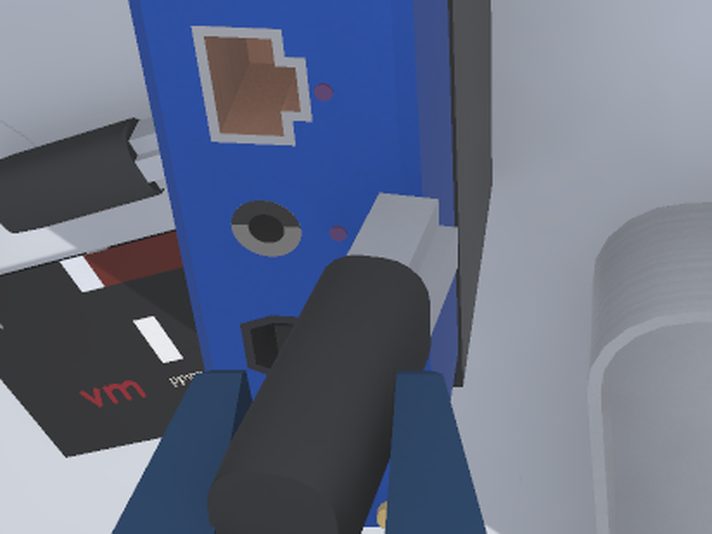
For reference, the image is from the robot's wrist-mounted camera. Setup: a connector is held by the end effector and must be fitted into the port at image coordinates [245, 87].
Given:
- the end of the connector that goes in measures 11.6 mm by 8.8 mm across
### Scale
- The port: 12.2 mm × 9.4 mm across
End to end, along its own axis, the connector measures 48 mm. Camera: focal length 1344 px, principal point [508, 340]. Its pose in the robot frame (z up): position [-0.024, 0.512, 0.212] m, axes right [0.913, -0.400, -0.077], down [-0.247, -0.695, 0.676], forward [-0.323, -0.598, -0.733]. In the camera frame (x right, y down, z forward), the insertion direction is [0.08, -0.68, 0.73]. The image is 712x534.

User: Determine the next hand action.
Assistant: Tilt the connector's tail end 8° right and 5° farther from the camera, pivoting on its tip. Move the connector 22.0 mm left and 8.6 mm closer to the camera. Then slide it straight in.
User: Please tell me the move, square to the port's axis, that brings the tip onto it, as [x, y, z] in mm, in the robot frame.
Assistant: [-10.5, 21.1, 0.0]
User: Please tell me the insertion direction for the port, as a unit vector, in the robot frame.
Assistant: [0.00, 0.00, -1.00]
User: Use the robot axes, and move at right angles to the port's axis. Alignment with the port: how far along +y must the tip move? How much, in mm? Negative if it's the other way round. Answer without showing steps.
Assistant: 21.1
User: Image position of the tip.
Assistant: [410, 240]
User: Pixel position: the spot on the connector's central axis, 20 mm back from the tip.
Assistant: [363, 342]
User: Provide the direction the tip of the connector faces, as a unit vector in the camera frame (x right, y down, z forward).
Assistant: [0.18, -0.57, 0.80]
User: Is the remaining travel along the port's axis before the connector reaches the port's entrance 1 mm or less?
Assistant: no
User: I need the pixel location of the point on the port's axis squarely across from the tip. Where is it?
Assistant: [232, 118]
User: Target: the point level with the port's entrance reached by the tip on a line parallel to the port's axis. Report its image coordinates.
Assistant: [417, 207]
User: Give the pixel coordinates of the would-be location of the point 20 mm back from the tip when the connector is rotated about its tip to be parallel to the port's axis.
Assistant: [384, 363]
